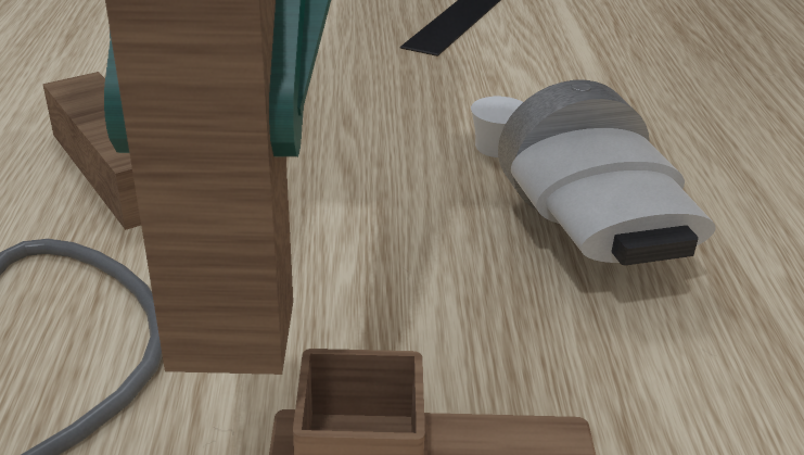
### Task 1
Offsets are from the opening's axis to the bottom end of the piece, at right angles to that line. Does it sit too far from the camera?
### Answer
Yes.
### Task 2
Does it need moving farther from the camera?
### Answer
No.
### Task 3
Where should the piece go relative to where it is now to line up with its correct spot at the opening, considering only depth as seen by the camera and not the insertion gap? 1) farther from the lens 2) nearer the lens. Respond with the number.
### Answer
2
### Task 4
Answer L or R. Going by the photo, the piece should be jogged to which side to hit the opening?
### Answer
R
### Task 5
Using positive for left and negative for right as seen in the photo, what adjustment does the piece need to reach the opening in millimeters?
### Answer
-28.7 mm
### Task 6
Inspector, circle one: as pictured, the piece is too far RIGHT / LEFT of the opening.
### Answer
Left
